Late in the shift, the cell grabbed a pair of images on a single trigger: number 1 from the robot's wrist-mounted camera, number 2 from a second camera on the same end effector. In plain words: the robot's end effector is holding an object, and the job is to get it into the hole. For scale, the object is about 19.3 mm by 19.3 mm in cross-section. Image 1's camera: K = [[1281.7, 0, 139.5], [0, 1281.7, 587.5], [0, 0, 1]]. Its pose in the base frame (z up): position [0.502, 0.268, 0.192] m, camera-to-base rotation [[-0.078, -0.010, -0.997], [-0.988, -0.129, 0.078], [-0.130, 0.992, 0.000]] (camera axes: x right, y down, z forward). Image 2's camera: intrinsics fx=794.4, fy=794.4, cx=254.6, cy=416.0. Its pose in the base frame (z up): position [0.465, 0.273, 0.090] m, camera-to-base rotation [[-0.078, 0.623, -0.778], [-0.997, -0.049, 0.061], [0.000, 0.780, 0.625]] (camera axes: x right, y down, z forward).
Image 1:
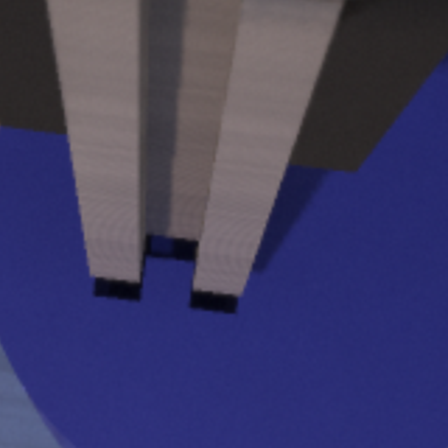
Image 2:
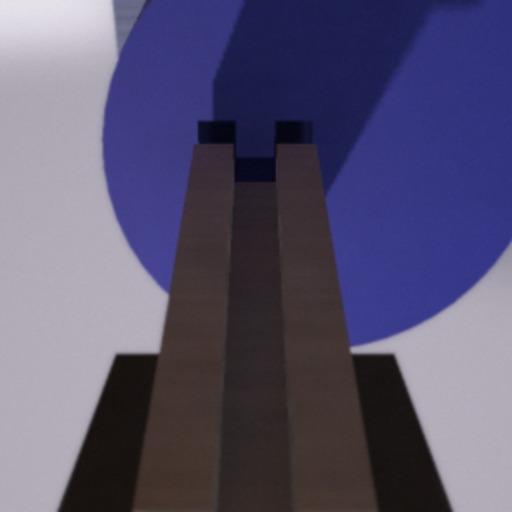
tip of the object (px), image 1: [175, 210]
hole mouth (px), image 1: [173, 233]
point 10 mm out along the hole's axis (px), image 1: [175, 211]
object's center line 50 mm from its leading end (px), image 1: [191, 41]
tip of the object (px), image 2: [255, 201]
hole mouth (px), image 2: [255, 177]
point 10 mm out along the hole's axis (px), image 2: [255, 200]
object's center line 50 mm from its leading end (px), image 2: [255, 379]
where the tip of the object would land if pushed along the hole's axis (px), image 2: [255, 177]
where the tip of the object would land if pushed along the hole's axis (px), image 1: [173, 233]

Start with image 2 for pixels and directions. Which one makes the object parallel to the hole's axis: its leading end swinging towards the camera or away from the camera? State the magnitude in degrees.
0 deg
